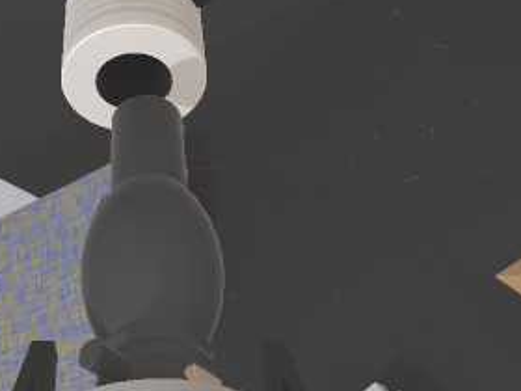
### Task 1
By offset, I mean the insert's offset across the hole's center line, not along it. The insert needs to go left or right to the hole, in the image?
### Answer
Left
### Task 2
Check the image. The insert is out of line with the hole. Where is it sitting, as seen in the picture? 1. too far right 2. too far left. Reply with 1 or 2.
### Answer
1
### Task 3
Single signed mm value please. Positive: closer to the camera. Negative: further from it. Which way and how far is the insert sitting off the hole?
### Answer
-1
